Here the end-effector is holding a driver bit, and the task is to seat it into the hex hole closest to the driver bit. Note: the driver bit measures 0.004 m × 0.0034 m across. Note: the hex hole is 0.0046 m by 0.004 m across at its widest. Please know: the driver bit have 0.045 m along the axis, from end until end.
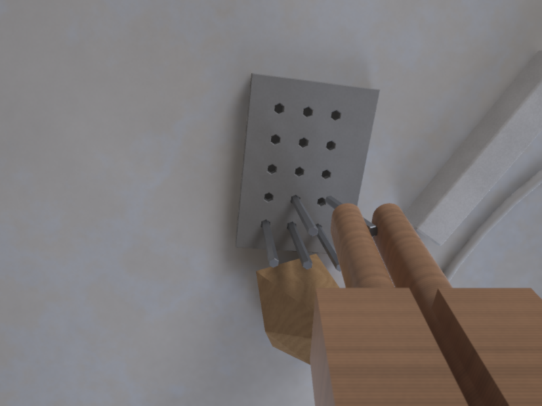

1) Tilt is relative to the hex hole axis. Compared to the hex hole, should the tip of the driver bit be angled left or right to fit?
Right.
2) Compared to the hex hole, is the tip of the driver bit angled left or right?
Left.
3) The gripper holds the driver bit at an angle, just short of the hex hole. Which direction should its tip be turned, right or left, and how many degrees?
Right, 4 degrees
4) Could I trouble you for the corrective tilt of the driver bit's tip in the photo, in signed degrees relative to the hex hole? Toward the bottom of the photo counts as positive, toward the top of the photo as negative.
-3°
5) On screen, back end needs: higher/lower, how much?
Lower, 3°
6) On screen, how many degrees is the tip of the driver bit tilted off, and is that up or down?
3°, down
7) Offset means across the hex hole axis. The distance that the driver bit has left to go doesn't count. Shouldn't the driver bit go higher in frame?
No
